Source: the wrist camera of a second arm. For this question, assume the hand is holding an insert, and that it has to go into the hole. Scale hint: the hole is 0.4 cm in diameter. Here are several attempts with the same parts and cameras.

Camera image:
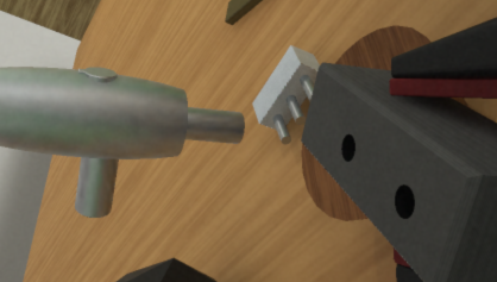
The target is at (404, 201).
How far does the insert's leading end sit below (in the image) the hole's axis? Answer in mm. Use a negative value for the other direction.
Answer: -6.6
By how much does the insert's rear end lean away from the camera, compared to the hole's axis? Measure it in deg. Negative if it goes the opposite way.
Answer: -2
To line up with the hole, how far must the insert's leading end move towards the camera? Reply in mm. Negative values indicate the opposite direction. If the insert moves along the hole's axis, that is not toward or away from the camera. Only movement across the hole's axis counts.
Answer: -2.8

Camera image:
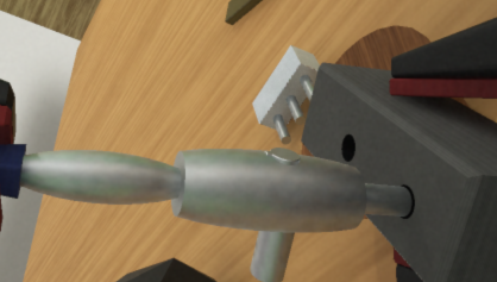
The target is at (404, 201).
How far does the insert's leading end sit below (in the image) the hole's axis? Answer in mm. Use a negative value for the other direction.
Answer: 0.0
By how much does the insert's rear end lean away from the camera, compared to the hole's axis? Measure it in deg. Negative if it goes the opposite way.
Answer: 0
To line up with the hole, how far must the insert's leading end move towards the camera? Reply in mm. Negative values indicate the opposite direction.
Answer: 0.0

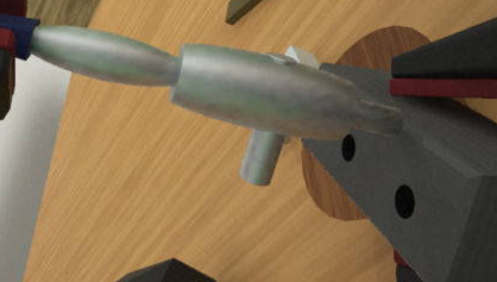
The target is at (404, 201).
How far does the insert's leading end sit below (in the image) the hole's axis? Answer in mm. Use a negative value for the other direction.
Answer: -9.2
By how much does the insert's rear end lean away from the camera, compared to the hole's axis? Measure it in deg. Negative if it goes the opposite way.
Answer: 4
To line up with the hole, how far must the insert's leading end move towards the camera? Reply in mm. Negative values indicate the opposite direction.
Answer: 0.3

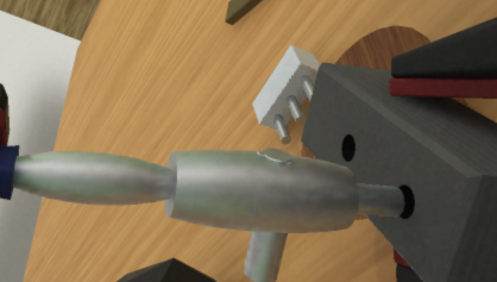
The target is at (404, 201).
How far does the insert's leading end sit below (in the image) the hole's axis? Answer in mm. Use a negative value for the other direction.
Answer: 0.1
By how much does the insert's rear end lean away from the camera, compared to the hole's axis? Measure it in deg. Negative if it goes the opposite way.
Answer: 0
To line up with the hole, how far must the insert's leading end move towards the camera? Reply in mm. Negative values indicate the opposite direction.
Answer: 0.2

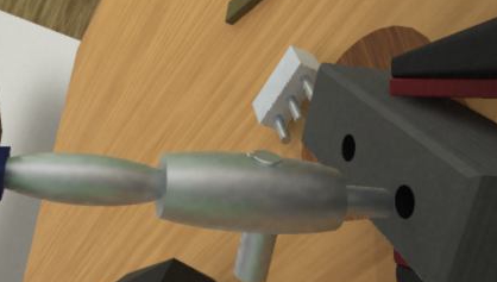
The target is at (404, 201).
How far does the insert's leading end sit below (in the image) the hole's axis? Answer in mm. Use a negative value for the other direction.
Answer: 0.4
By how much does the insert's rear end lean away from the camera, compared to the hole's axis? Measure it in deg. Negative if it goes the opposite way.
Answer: 0
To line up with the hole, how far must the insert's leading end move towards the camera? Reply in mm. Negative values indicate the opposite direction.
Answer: 0.9

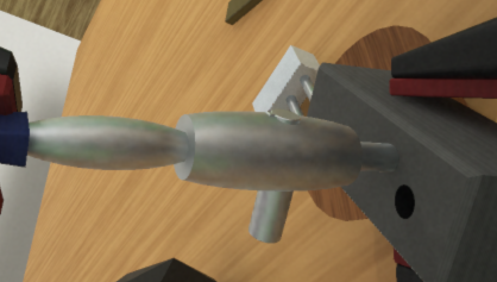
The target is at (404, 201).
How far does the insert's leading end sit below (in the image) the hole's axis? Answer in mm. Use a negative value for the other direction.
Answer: -5.1
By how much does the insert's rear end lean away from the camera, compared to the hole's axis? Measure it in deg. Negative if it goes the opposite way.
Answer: -8
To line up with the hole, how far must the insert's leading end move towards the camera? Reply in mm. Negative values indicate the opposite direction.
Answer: 2.6
